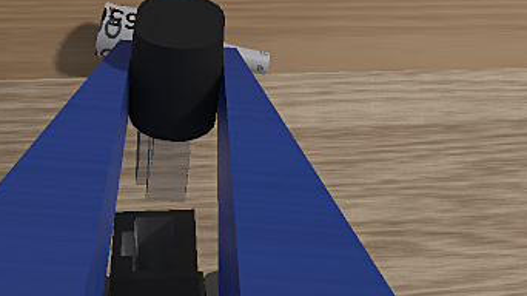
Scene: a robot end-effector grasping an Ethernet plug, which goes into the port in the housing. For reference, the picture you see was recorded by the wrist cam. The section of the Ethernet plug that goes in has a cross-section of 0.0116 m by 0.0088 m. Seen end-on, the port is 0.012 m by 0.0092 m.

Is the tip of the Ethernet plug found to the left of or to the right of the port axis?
Right
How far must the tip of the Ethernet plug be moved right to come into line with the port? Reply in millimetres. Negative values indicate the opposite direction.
-3.0
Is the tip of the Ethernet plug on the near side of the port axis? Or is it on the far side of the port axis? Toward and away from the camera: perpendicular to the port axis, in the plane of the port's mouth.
Far side
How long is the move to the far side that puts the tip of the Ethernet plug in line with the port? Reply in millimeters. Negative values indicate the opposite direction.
-6.1
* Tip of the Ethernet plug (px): (168, 178)
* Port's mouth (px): (154, 242)
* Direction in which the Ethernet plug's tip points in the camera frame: [-0.07, 0.85, 0.52]
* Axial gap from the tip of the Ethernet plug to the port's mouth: 9.0 mm
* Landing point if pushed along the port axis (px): (169, 215)
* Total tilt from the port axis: 5 degrees
